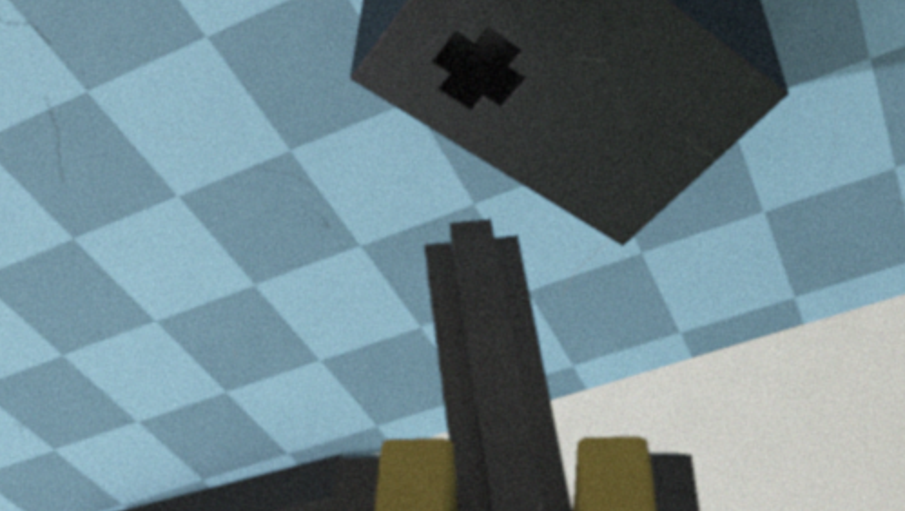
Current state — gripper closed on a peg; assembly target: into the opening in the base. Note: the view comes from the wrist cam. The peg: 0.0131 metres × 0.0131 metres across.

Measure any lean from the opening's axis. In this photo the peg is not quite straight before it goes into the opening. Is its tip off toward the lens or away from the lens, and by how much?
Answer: Toward the lens, 6°
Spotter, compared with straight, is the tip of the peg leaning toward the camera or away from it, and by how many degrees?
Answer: Toward the camera, 6°
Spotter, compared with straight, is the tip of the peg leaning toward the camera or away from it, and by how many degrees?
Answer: Toward the camera, 6°
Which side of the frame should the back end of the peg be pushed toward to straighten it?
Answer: Left
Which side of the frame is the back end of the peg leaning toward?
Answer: Right
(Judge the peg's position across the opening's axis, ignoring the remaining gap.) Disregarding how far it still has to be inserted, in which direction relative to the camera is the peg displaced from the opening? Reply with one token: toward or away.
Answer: away
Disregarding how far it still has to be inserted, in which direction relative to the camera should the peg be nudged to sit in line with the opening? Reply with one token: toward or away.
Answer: toward
